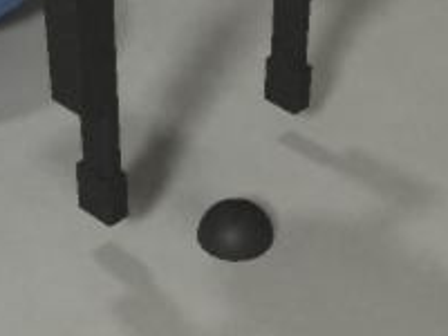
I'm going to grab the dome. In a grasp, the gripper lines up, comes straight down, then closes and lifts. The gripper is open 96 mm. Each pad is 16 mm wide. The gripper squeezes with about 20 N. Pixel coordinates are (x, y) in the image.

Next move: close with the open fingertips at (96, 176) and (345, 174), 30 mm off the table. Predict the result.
The fingers miss it, and close on air.
